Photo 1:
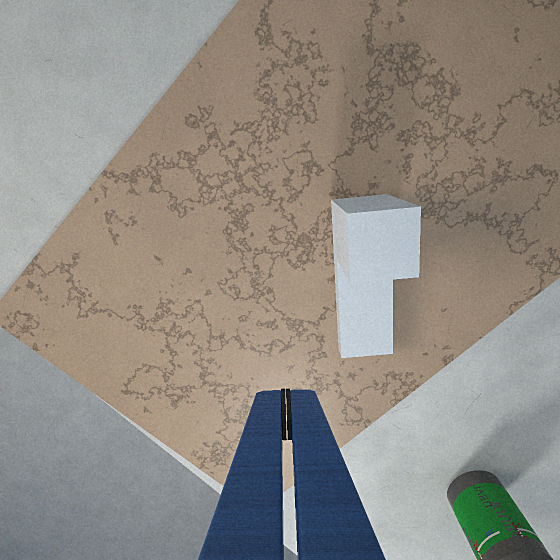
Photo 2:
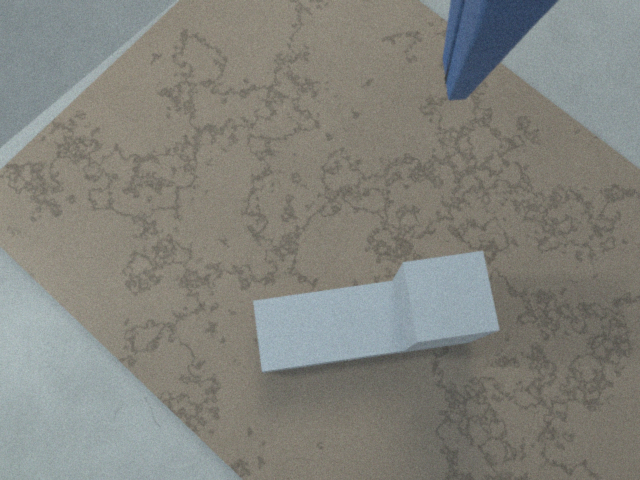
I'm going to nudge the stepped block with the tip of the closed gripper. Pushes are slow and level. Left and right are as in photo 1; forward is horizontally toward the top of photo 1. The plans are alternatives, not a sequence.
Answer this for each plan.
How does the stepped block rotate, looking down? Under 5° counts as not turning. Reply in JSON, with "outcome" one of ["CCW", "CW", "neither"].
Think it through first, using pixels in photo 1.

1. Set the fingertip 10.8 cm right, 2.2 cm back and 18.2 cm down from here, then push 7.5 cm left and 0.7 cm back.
Center of mass: (368, 258)
Path: (418, 276) to (322, 285)
Looking along the push, its line passes 2.3 cm left of the center of mass.
Pushing on the left turns it clockwise.
Answer: {"outcome": "CW"}

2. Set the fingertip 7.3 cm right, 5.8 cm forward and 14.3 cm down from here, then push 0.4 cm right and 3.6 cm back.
Center of mass: (368, 258)
Path: (401, 173) to (402, 231)
Looking along the push, its line passes 1.7 cm left of the center of mass.
Pushing on the left turns it clockwise.
Answer: {"outcome": "CW"}

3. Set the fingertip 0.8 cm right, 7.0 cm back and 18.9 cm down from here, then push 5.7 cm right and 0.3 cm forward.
Center of mass: (368, 258)
Path: (291, 327) to (359, 324)
Looking along the push, its line passes 6.3 cm right of the center of mass.
Pushing on the right turns it counterclockwise.
Answer: {"outcome": "CCW"}

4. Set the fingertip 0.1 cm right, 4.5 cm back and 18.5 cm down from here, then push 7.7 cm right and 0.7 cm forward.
Center of mass: (368, 258)
Path: (282, 302) to (377, 294)
Looking along the push, its line passes 3.6 cm right of the center of mass.
Pushing on the right turns it counterclockwise.
Answer: {"outcome": "CCW"}

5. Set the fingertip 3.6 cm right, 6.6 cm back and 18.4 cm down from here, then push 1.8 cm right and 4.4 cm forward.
Center of mass: (368, 258)
Path: (325, 326) to (350, 276)
Looking along the push, its line passes 0.1 cm left of the center of mass.
The fingertip meets that side 62° from head-on, so it slides along it, and the force ends up right of the center of mass.
That turns it counterclockwise.
Answer: {"outcome": "CCW"}

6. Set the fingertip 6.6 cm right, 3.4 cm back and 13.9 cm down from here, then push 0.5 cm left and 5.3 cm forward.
Center of mass: (368, 258)
Path: (378, 313) to (377, 236)
The line of the push goes through the center of mass.
That leaves almost no lever to turn it.
Answer: {"outcome": "neither"}

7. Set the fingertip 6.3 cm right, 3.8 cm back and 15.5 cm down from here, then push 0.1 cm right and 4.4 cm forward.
Center of mass: (368, 258)
Path: (367, 309) to (373, 250)
The line of the push goes through the center of mass.
That leaves almost no lever to turn it.
Answer: {"outcome": "neither"}

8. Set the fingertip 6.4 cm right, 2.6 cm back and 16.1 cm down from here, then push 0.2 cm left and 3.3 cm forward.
Center of mass: (368, 258)
Path: (368, 290) to (369, 247)
Looking along the push, its line passes 0.1 cm left of the center of mass.
That leaves almost no lever to turn it.
Answer: {"outcome": "neither"}
